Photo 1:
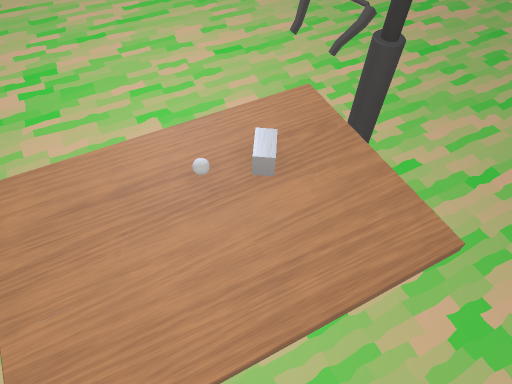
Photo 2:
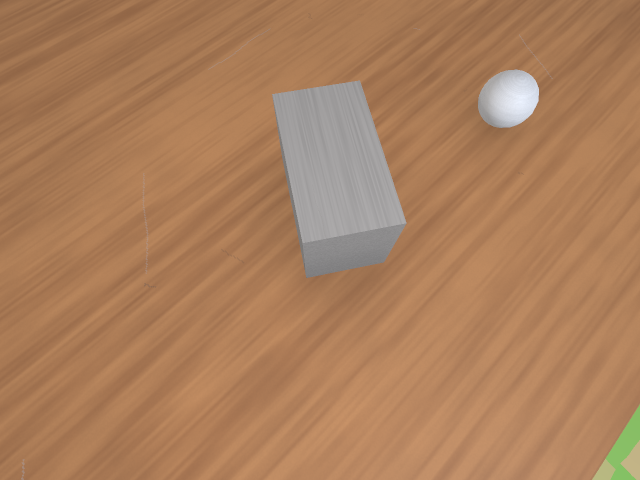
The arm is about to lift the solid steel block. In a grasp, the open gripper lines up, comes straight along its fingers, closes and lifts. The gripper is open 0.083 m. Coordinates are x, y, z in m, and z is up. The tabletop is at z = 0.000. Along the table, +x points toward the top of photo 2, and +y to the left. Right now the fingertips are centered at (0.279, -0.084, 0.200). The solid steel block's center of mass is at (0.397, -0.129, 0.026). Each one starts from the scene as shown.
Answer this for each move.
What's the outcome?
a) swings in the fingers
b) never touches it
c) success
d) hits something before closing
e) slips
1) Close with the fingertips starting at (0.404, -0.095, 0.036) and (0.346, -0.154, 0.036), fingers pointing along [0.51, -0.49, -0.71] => e
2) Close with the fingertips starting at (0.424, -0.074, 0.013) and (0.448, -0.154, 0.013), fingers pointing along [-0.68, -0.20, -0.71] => e
